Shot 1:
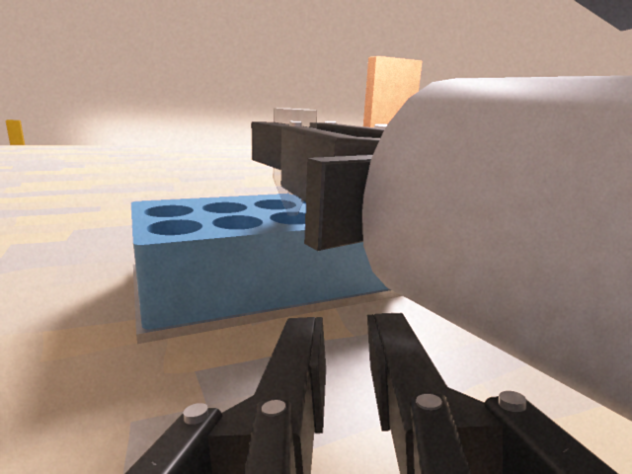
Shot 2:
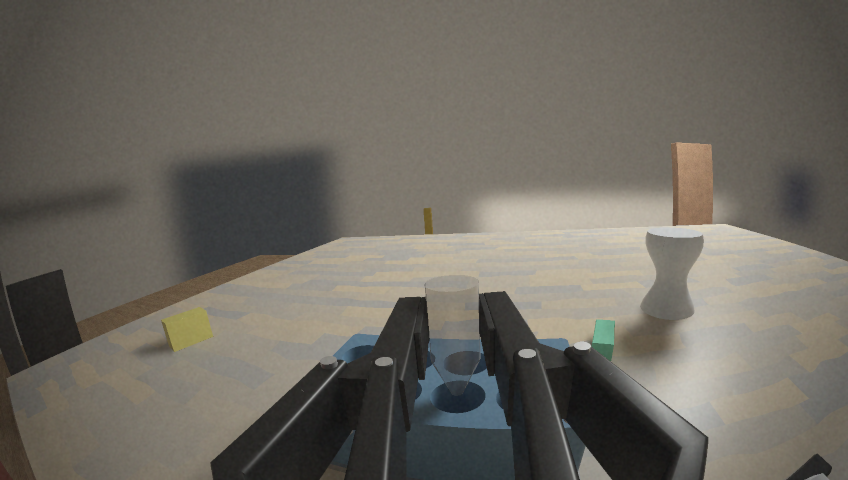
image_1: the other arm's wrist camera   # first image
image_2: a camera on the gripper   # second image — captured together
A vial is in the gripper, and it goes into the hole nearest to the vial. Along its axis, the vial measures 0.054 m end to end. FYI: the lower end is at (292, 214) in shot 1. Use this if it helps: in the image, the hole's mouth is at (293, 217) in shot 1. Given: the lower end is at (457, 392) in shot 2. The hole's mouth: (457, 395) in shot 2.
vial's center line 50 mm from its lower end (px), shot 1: (295, 117)
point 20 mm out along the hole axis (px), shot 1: (294, 181)
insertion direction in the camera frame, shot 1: [-0.05, 0.95, 0.32]
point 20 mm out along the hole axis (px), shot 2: (456, 360)
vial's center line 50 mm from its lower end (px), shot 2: (452, 292)
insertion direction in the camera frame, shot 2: [0.07, 0.99, 0.15]
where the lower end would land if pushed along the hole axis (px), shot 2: (457, 395)
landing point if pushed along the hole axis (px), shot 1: (292, 217)
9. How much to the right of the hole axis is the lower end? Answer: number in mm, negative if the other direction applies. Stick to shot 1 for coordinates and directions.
-0.5
